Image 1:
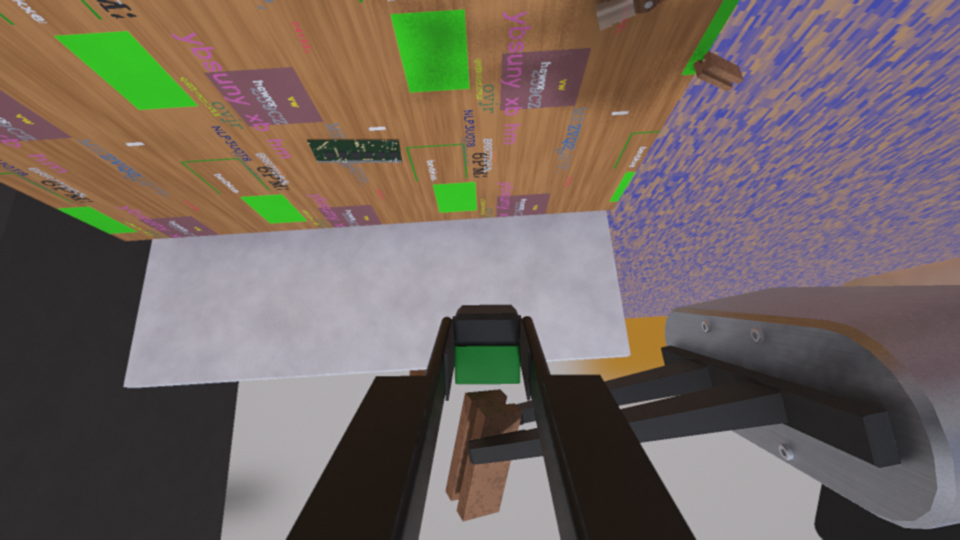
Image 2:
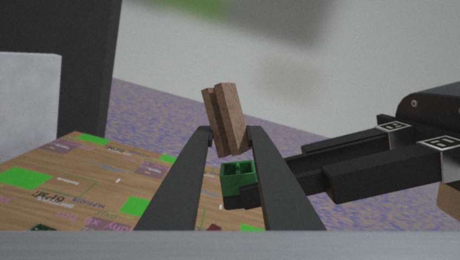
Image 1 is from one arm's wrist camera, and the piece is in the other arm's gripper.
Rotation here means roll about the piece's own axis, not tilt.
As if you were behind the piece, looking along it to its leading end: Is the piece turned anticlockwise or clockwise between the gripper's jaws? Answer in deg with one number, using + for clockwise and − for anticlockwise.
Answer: +33

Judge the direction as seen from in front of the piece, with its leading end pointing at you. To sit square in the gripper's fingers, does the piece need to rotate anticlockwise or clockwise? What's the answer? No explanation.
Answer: clockwise

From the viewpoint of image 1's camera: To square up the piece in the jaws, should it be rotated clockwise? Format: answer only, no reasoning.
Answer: yes
